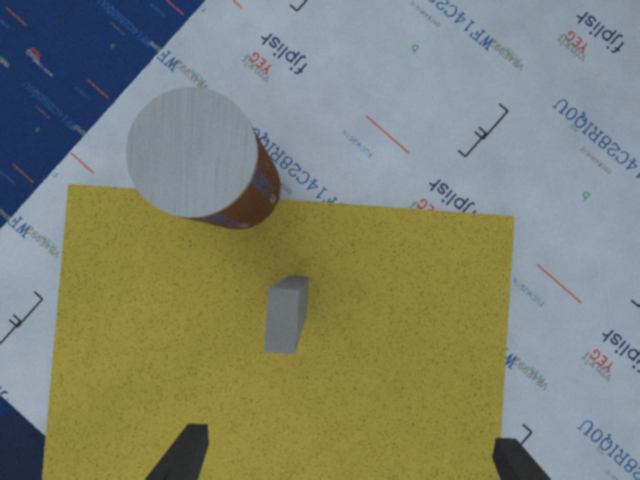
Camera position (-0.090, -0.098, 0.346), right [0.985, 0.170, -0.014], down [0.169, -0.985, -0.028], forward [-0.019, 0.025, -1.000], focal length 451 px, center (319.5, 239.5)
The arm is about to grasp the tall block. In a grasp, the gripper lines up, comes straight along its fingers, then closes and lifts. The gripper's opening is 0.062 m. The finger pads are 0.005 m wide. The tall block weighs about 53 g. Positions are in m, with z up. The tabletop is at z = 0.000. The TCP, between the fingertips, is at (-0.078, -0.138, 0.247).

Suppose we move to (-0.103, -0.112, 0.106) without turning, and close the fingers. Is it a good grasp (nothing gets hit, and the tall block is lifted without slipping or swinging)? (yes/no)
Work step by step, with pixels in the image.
Open fingertips: (239, 271) and (355, 275)
Their height above the table: 0.106 m
Way in: clear.
The fingers overlap it by 0.022 m from their tips.
Width at the pads: 0.014 m
Once gripped, the pads press on it head-on.
Weight: about 53 g
Center of mass: (291, 305)
The pads can hold that.
Answer: yes

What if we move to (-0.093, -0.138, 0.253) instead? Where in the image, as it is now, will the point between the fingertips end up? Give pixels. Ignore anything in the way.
(279, 440)
